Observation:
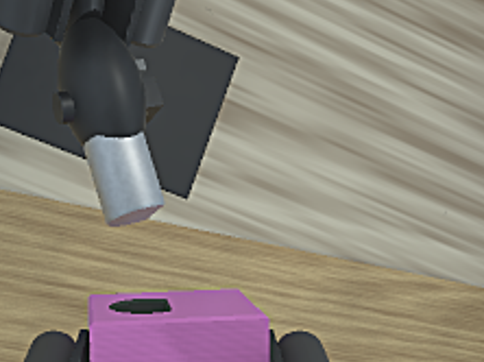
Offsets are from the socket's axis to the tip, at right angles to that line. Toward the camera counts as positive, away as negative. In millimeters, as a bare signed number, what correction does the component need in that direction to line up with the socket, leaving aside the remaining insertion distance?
-7.1

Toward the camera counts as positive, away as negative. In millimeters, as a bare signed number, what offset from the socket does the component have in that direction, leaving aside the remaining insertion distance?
7.1

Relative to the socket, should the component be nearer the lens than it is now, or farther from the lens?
Farther

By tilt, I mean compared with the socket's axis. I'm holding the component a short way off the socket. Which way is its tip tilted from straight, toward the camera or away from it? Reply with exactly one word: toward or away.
toward

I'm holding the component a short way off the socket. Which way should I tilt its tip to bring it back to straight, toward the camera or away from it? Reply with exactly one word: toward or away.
away

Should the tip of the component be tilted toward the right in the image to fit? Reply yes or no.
no

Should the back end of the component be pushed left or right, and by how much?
Right, 15°

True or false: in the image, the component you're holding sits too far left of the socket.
True

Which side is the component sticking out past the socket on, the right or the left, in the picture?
left

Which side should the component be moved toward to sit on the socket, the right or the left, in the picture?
right
